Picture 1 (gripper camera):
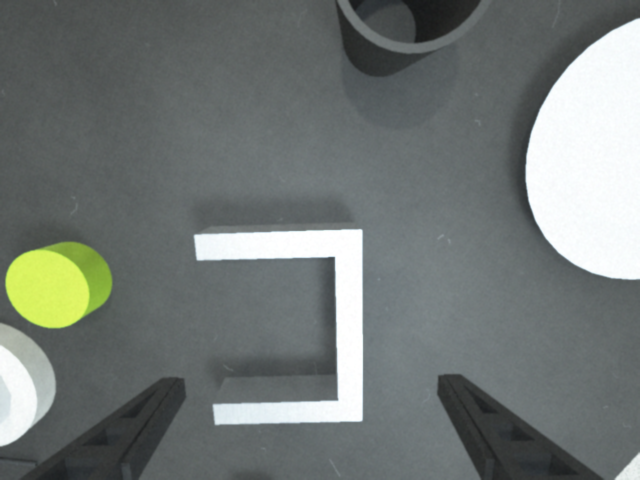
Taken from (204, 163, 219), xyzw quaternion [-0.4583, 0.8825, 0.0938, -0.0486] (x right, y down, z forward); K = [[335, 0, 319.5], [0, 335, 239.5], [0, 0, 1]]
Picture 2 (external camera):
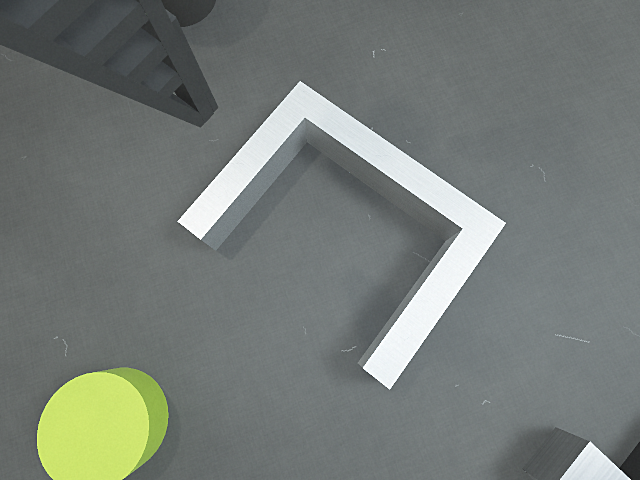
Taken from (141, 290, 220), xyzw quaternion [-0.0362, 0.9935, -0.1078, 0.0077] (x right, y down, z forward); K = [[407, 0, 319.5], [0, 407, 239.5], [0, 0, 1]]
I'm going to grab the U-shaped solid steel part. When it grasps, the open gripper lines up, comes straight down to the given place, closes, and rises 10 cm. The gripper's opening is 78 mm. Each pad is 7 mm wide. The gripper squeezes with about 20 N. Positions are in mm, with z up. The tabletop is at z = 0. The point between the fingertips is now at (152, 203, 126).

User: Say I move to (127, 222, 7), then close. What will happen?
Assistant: It's held firmly, and lifts cleanly.

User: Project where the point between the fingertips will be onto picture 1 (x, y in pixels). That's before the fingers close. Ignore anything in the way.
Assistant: (313, 314)

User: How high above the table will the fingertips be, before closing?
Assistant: 7 mm

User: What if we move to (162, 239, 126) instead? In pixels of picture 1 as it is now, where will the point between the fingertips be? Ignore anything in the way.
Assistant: (201, 420)
